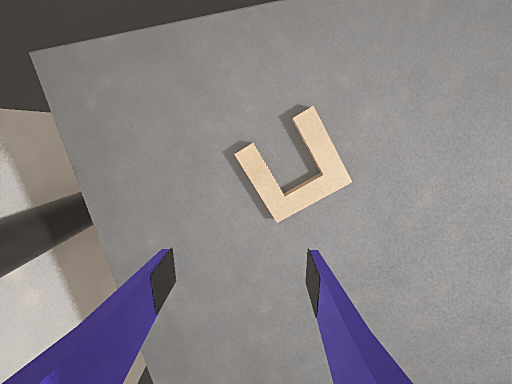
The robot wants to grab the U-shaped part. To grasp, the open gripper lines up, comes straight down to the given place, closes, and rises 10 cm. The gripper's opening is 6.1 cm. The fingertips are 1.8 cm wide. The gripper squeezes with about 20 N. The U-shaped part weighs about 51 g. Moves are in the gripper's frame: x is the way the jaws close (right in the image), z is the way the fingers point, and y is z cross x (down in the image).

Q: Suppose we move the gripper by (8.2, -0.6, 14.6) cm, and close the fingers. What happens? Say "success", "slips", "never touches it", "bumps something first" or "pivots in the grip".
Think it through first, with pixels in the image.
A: Open fingertips: (300, 181) and (358, 181)
Their height above the table: 0.4 cm
Way in: a finger hits the U-shaped part at (300, 191).
Answer: bumps something first
